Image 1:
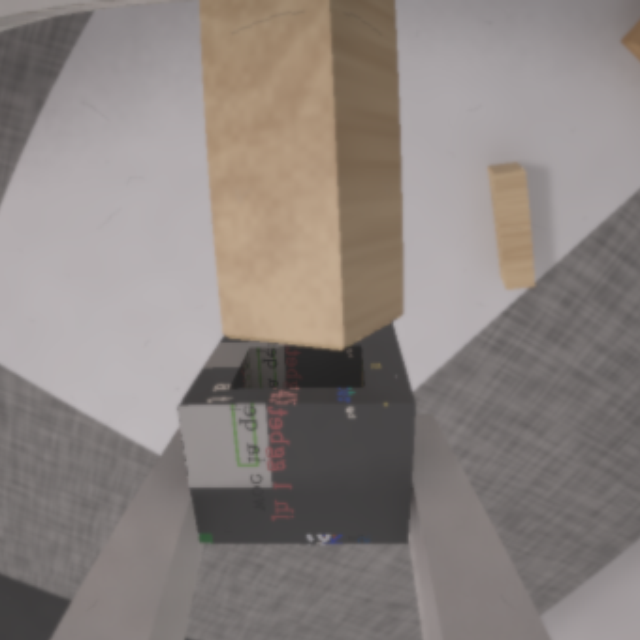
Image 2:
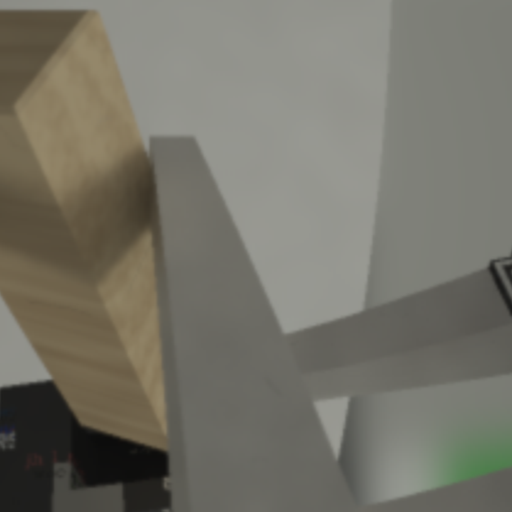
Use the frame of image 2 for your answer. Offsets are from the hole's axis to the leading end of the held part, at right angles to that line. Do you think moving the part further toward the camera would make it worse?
No
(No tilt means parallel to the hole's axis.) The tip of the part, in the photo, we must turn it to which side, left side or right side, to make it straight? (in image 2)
left
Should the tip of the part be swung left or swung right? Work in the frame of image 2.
It should be swung left.
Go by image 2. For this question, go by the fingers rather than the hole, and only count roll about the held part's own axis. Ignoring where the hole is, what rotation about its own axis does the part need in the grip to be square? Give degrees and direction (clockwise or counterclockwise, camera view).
26.6° counterclockwise
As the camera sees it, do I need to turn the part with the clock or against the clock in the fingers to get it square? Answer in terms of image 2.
against
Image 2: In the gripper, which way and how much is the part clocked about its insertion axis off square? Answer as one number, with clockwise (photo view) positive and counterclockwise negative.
26.6°
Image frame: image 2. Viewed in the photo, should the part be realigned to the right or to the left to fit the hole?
Left
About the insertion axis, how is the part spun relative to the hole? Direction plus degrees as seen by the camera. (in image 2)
CW 28.0°
